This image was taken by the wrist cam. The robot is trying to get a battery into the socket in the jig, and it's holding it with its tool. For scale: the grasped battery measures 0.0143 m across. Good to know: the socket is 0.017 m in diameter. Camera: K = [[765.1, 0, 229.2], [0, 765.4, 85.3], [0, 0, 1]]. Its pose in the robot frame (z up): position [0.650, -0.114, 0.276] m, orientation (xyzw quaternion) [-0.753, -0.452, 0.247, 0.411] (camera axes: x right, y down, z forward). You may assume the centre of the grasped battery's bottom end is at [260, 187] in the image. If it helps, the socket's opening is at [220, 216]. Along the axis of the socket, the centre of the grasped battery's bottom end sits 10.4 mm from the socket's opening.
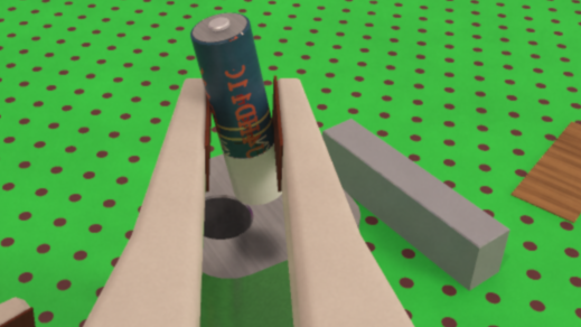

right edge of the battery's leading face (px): [286, 183]
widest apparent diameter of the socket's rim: 62 px
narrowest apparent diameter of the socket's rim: 42 px
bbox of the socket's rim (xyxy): [189, 196, 251, 238]
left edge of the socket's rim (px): [189, 216]
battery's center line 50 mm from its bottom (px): [219, 27]
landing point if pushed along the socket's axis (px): [259, 216]
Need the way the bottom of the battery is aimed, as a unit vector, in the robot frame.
[0.09, 0.19, -0.98]
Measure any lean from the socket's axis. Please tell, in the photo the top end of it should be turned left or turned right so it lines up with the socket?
right
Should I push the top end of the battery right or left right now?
Right
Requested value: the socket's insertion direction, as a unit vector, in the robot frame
[0.00, 0.00, -1.00]
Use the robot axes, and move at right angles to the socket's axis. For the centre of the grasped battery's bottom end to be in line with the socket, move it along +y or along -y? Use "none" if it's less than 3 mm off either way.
-y
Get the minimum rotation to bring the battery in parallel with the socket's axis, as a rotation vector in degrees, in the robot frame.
[-11, 5, 0]
